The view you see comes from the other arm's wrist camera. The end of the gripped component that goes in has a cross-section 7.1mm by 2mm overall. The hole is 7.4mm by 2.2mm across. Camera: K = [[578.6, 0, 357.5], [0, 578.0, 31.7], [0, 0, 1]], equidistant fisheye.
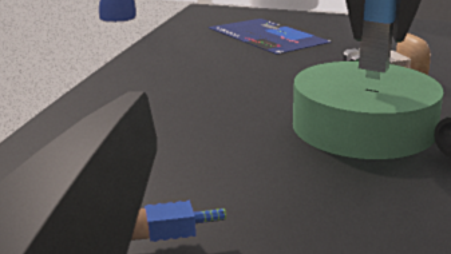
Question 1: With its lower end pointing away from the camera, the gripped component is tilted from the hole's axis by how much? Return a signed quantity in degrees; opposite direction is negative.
0.5
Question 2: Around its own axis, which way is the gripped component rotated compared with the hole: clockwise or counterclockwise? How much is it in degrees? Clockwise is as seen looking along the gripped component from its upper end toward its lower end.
Unclear from this view: probably between 10.0 degrees clockwise and 32.0 degrees counterclockwise. I'd look again from closer, or from another side.
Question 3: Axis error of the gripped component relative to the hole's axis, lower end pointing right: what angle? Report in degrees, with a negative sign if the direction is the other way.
-0.4
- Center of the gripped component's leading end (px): [373, 78]
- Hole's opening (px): [372, 90]
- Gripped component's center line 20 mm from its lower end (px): [376, 38]
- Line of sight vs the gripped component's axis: 70.5 degrees
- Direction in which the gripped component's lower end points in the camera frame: [-0.08, 0.96, 0.26]
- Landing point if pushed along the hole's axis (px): [372, 90]
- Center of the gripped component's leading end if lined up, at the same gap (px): [373, 78]
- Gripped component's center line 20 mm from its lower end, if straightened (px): [376, 37]
